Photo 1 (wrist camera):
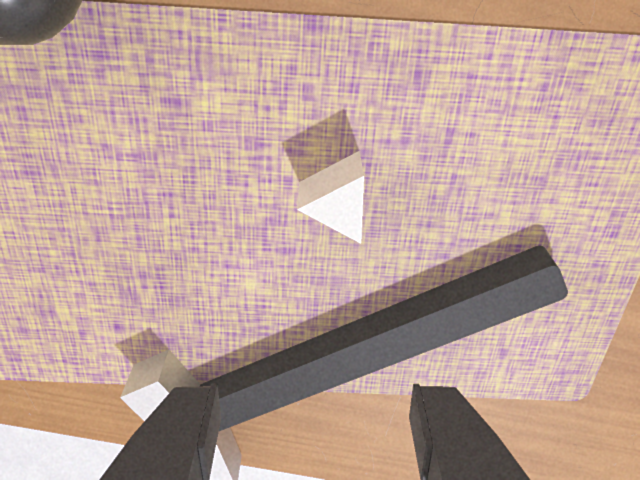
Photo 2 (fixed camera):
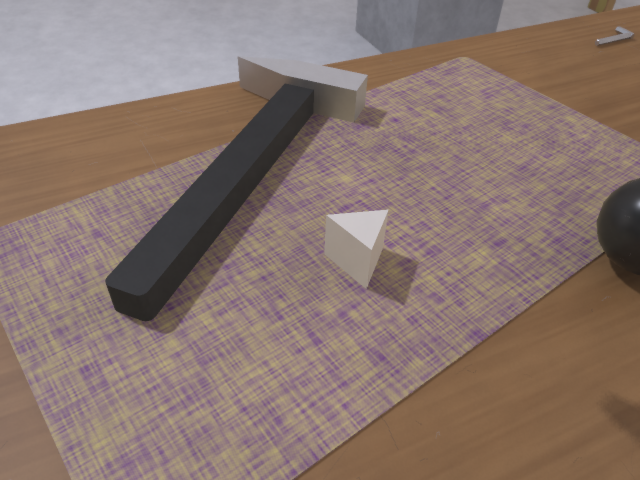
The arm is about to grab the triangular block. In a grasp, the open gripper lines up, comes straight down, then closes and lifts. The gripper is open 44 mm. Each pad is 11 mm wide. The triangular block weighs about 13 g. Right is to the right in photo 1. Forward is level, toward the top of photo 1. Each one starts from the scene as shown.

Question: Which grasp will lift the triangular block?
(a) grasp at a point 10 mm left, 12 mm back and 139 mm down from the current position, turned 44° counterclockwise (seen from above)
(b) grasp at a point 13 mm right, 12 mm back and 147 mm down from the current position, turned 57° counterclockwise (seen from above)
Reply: (b)
